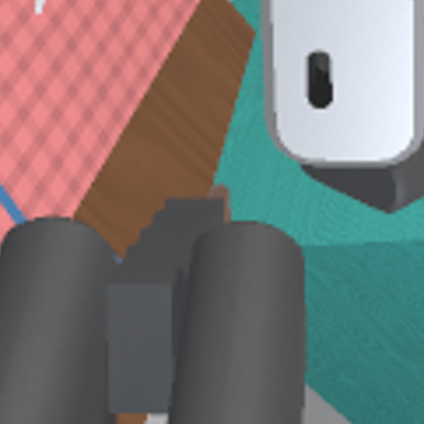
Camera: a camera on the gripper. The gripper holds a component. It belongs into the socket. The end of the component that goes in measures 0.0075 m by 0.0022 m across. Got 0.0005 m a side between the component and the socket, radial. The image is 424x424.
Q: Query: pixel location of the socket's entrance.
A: (319, 80)
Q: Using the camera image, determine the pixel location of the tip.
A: (221, 214)
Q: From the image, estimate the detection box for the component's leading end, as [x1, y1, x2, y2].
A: [212, 183, 231, 245]
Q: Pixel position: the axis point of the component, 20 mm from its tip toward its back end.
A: (180, 282)
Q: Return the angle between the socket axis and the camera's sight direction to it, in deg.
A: 23.7
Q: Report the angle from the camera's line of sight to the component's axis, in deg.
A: 22.3
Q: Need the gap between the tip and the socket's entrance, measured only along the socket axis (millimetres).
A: 30.4
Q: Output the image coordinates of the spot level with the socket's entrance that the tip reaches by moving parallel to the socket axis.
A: (257, 105)
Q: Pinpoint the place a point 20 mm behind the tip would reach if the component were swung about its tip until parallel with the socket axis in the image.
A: (188, 317)
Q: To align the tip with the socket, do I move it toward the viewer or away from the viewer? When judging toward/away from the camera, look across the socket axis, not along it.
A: Toward
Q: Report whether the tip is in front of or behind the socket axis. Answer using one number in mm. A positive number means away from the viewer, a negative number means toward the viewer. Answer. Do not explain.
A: 6.3
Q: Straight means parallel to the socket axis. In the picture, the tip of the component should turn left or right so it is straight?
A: left
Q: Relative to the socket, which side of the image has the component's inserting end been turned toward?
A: Right
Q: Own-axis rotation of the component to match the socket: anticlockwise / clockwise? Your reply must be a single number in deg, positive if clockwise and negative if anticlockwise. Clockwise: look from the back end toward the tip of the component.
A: 0.5
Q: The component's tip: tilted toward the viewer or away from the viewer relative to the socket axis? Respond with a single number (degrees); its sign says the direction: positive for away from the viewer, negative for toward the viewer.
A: 9.5
